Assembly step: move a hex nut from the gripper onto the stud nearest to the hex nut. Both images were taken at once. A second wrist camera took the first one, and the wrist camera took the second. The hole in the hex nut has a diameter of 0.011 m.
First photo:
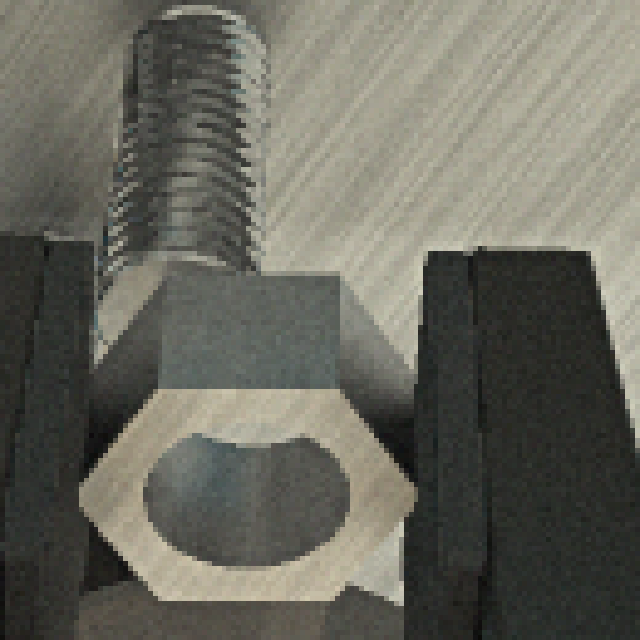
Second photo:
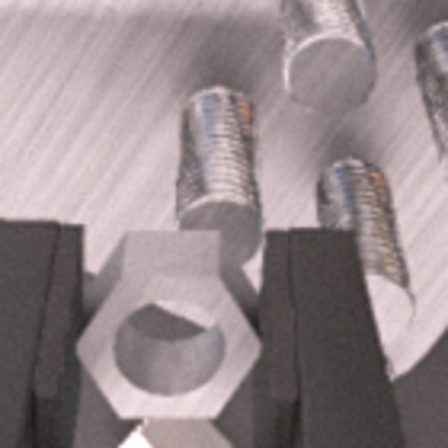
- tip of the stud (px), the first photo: (176, 318)
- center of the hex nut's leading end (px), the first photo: (253, 375)
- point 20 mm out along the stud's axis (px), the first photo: (151, 595)
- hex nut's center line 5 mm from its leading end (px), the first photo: (249, 445)
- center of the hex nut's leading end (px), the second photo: (172, 296)
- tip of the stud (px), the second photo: (218, 235)
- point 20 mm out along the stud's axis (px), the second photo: (218, 361)
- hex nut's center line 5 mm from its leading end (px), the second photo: (170, 326)
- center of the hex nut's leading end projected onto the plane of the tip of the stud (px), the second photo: (174, 255)
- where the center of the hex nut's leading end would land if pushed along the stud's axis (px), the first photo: (257, 286)

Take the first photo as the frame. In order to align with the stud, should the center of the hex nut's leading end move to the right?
no

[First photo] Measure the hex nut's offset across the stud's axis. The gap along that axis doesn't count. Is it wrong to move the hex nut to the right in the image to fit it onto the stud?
Yes

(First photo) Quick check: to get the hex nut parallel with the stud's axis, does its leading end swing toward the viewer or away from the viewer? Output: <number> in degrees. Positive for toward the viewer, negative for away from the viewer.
-2

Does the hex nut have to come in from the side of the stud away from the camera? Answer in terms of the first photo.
No

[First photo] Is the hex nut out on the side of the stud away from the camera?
No
